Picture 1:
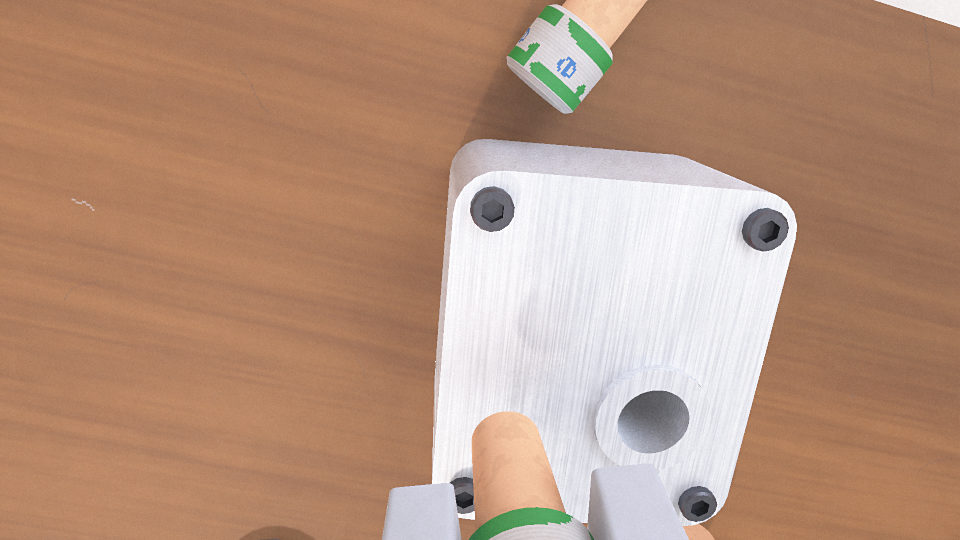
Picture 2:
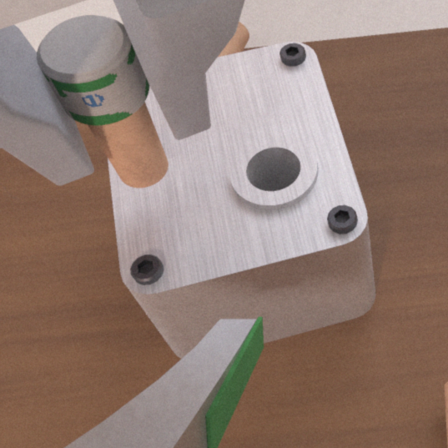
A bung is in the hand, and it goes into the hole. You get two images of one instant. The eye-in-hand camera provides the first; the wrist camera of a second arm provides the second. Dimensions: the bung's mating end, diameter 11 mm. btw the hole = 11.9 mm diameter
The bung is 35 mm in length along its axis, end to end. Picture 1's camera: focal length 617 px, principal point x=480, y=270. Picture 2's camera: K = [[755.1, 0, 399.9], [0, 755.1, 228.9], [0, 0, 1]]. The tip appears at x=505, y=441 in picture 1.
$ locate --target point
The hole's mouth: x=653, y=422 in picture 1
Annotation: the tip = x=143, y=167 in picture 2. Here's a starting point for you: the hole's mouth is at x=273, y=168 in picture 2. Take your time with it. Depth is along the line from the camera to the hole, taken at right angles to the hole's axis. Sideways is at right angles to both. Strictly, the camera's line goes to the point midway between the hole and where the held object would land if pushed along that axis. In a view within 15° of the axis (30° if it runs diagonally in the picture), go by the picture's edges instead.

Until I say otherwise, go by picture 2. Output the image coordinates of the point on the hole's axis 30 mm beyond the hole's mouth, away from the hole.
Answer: x=246, y=72
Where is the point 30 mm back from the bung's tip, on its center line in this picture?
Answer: x=91, y=63
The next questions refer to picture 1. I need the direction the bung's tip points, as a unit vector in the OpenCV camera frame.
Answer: [-0.07, -0.33, 0.94]
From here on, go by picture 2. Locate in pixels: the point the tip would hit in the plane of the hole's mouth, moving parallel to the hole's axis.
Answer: x=156, y=192
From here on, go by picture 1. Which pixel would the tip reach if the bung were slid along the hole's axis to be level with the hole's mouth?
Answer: x=500, y=408
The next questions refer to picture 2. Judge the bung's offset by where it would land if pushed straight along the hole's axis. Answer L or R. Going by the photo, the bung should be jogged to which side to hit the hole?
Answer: R
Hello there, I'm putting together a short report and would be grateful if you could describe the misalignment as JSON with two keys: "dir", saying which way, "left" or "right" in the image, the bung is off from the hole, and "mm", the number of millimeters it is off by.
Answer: {"dir": "left", "mm": 24.8}
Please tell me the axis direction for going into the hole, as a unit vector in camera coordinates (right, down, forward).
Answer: [0.02, 0.52, 0.85]
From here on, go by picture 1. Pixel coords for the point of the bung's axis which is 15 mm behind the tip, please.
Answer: x=519, y=513
